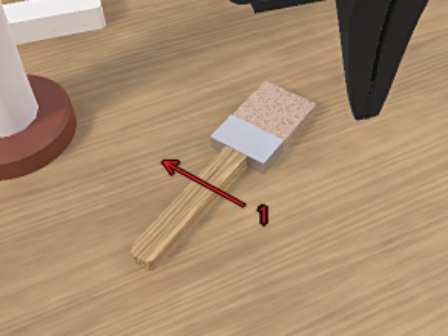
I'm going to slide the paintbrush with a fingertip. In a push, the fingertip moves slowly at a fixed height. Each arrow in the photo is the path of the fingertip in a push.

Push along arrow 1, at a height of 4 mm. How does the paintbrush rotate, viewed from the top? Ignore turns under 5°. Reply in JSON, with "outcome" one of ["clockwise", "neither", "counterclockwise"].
{"outcome": "clockwise"}

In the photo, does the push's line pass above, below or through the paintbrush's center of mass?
Below it

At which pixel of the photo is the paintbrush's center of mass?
(238, 154)
